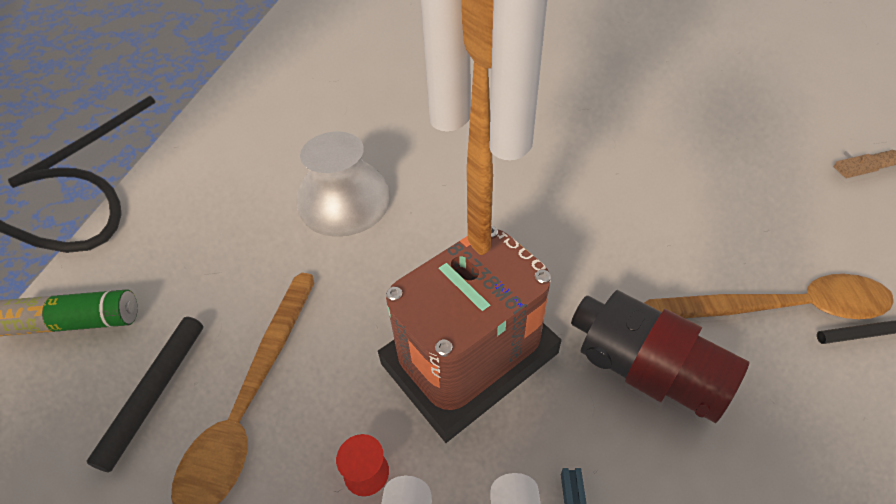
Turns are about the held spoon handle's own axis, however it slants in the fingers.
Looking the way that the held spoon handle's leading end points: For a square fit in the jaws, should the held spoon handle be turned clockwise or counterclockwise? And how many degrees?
16° counterclockwise

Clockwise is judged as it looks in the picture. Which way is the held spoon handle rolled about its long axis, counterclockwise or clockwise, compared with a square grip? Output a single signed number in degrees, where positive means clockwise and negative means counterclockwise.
16

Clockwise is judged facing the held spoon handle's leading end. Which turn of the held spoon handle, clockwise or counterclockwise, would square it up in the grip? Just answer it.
clockwise

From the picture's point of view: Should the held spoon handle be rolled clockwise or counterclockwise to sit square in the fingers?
counterclockwise
